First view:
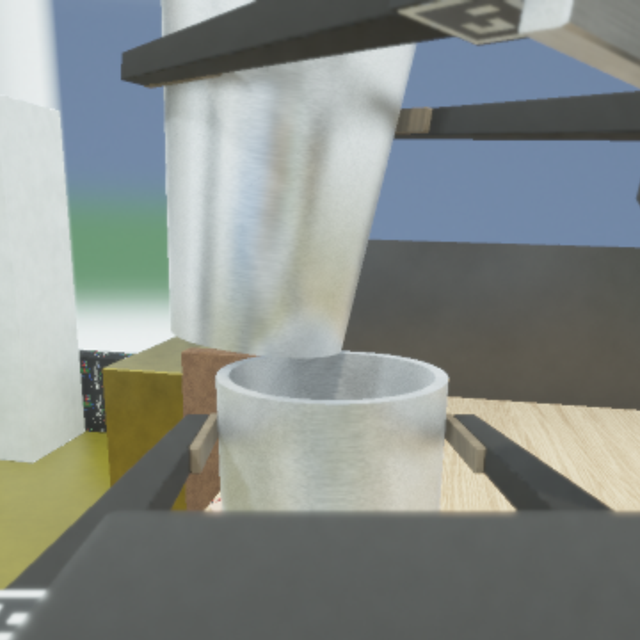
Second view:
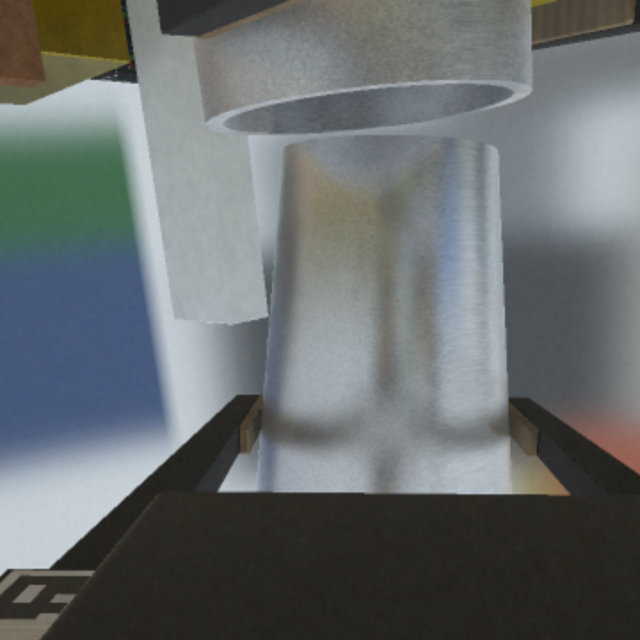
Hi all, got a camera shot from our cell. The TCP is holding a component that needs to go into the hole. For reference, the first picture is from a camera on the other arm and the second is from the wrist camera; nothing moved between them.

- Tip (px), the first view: [257, 338]
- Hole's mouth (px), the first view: [331, 373]
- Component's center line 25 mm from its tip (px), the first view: [266, 252]
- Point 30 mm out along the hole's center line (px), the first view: [333, 259]
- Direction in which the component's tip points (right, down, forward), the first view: [-0.13, 0.95, 0.29]
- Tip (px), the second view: [389, 152]
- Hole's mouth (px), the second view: [367, 112]
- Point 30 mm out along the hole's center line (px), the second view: [380, 267]
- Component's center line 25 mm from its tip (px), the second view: [387, 259]
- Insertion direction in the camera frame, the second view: [-0.10, -0.96, -0.27]
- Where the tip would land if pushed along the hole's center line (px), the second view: [387, 125]
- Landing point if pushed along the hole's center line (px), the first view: [257, 358]

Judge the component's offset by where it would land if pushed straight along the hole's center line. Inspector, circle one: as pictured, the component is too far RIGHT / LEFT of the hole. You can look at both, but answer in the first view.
Left

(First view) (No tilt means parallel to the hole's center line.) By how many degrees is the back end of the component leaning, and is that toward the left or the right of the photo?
7°, toward the right.

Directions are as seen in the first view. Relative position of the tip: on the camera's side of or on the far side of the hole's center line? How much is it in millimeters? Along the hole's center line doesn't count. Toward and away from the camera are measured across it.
20 mm to the far side

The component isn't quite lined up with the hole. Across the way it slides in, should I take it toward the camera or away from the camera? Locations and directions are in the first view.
toward

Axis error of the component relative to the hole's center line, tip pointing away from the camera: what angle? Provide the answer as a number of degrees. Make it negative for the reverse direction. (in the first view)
0

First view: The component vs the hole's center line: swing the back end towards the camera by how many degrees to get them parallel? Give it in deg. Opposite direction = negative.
0
